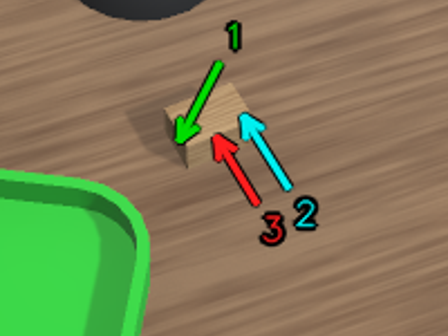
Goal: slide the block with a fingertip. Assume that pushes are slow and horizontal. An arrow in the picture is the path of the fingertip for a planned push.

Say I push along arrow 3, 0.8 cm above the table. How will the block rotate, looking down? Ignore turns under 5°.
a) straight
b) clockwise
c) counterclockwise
a
